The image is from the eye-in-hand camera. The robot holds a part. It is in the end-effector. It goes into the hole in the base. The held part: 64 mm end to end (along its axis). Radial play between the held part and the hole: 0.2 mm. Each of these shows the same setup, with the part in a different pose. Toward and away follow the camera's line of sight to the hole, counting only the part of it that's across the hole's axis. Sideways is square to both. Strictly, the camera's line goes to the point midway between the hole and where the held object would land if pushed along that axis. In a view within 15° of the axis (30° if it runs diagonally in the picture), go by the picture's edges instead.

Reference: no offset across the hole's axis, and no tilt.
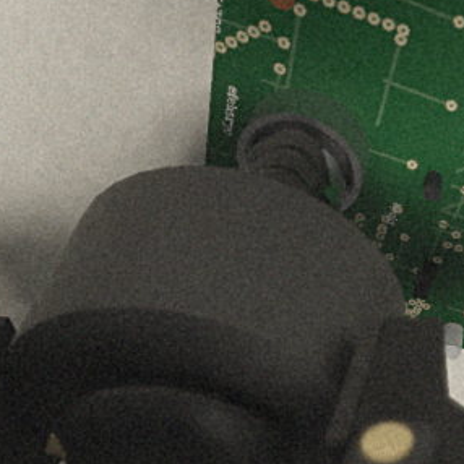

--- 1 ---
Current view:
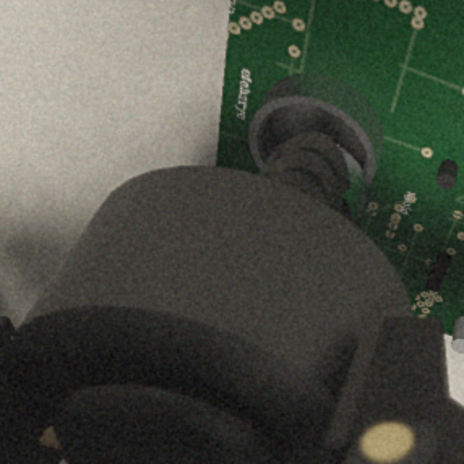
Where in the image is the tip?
(320, 177)

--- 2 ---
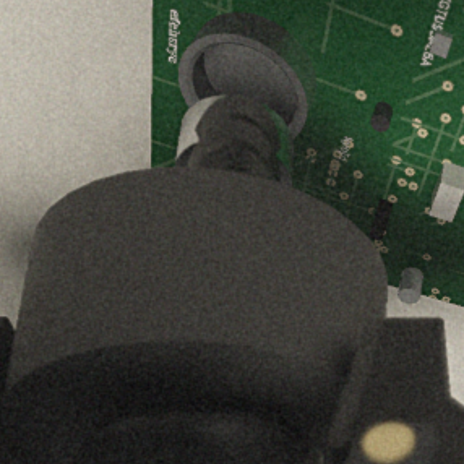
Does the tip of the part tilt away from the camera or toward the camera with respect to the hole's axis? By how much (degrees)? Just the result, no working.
toward, 3°
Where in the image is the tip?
(239, 135)

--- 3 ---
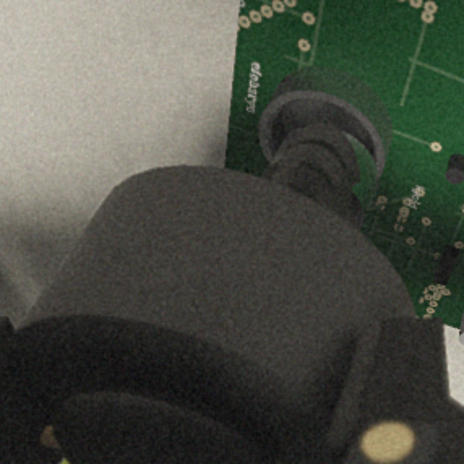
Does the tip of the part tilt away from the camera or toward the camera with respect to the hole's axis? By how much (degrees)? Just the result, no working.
toward, 5°
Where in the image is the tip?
(331, 166)

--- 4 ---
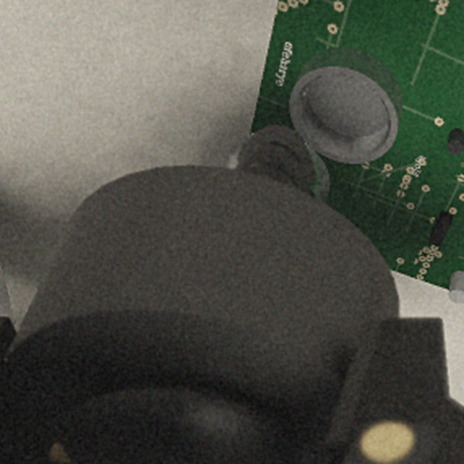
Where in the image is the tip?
(280, 172)

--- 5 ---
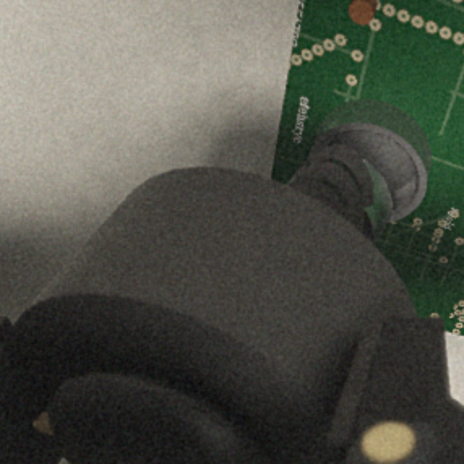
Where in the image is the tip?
(347, 192)
